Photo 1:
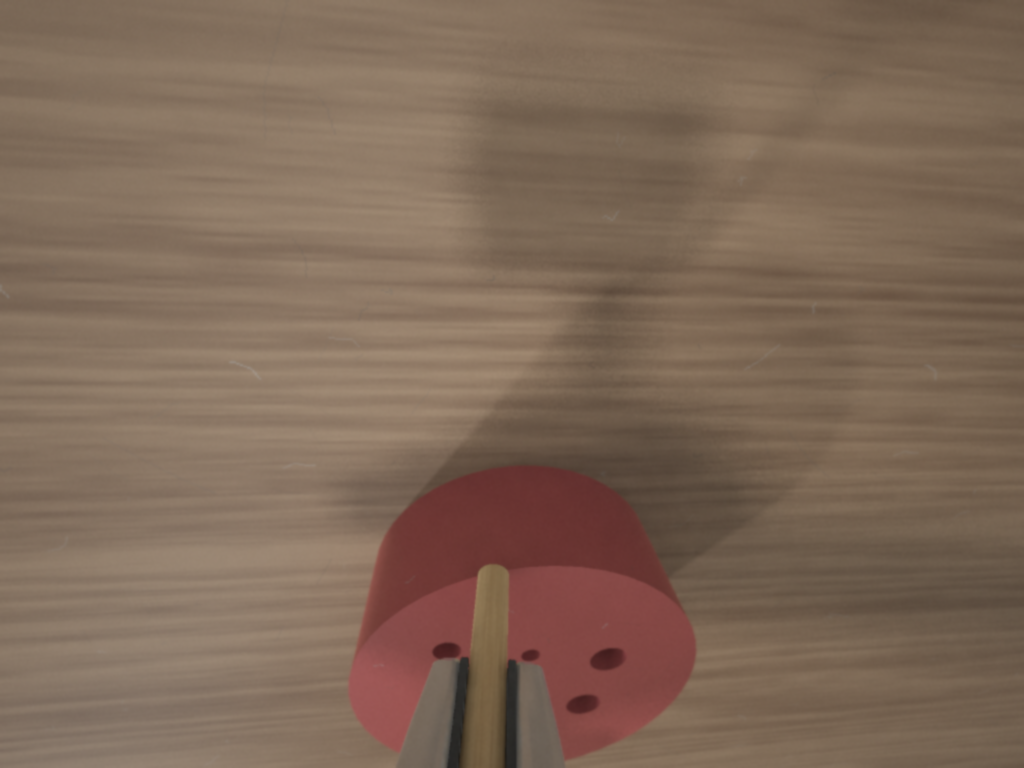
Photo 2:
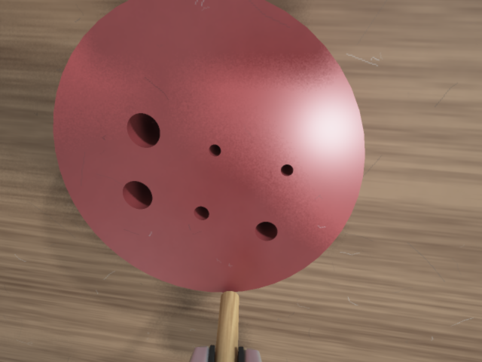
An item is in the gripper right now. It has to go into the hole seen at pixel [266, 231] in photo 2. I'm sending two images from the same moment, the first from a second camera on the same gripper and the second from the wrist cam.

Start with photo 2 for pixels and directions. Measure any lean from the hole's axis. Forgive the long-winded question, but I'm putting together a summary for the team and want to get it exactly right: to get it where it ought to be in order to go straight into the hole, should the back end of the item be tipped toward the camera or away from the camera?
Toward

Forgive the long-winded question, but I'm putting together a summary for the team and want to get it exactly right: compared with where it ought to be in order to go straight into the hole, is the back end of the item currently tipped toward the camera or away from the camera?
Away

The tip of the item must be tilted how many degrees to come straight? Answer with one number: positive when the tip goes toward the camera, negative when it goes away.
-2°

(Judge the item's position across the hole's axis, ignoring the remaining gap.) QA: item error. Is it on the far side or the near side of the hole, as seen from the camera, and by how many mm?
Far side, 26 mm

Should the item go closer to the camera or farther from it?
Closer

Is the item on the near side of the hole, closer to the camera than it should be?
No

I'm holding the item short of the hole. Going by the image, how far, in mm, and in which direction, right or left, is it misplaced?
8 mm, left

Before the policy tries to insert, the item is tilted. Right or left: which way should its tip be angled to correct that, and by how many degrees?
Right, 6 degrees
